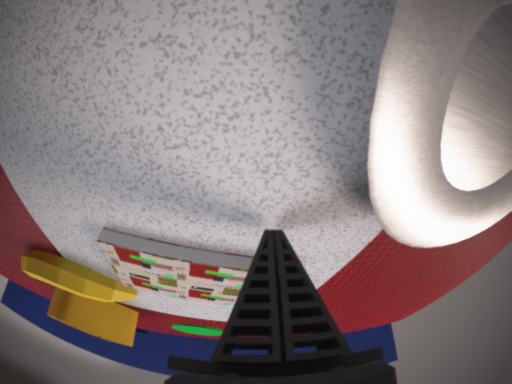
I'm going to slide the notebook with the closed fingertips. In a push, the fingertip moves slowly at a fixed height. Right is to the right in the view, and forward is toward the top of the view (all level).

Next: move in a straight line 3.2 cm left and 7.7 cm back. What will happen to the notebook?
It slides, and turns clockwise by about 30° (seen from above).

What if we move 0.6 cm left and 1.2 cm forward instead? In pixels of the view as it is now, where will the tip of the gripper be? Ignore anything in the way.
(262, 220)

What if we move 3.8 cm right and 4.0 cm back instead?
(324, 265)

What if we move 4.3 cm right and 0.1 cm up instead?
(349, 233)
